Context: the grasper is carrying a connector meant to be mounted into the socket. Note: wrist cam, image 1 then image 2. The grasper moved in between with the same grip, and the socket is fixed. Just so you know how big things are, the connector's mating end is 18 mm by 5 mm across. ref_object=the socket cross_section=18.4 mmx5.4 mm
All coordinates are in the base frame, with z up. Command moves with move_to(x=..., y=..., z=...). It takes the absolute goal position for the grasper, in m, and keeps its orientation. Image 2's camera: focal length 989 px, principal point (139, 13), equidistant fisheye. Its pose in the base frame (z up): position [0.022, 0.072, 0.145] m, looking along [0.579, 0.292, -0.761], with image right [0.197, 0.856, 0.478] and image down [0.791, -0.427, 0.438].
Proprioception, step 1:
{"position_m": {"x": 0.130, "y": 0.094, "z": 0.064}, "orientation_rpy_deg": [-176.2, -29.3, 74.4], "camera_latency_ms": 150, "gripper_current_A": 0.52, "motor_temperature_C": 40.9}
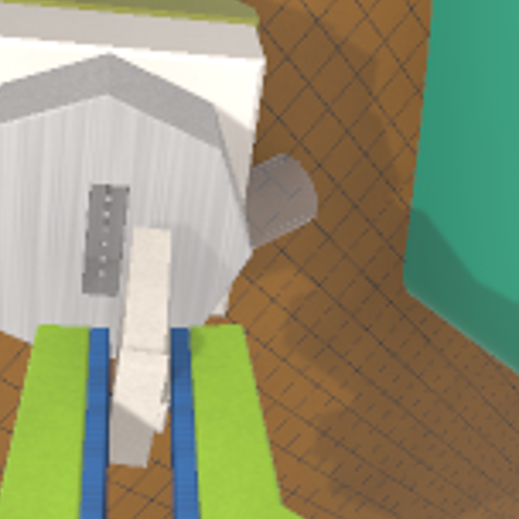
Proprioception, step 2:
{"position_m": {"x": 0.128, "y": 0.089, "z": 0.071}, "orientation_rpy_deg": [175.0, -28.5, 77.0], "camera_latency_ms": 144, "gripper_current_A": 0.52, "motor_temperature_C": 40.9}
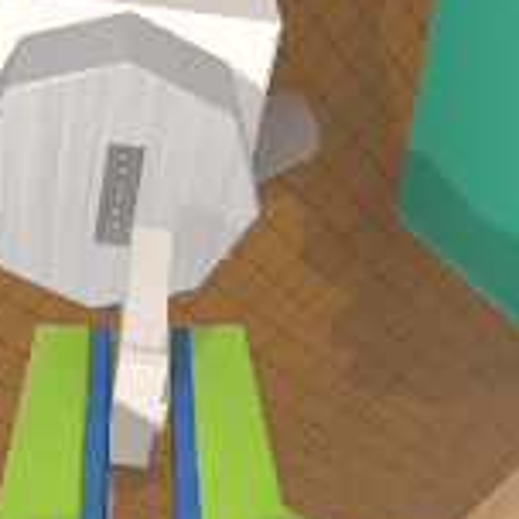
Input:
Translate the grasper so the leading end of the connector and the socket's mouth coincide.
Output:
move_to(x=0.125, y=0.092, z=0.058)

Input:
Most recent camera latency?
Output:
144 ms

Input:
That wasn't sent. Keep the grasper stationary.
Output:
move_to(x=0.128, y=0.089, z=0.071)
